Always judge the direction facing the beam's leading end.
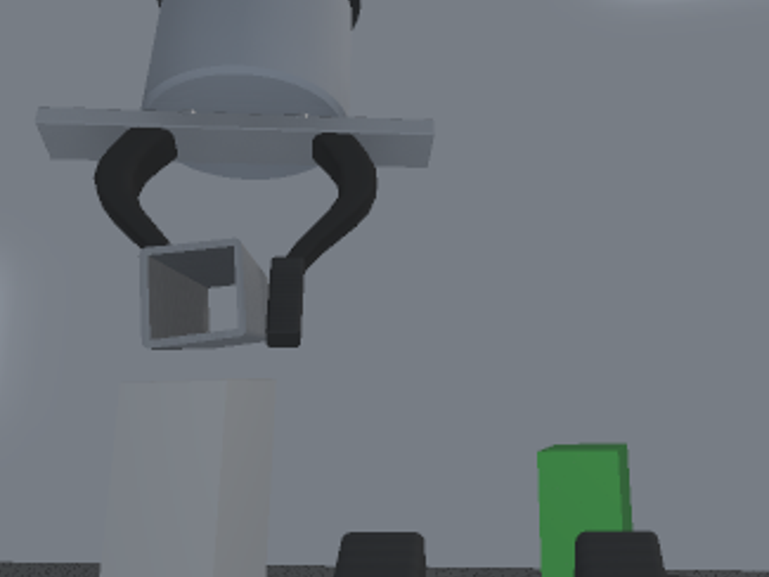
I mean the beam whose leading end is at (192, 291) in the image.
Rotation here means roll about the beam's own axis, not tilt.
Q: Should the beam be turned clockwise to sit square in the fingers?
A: yes
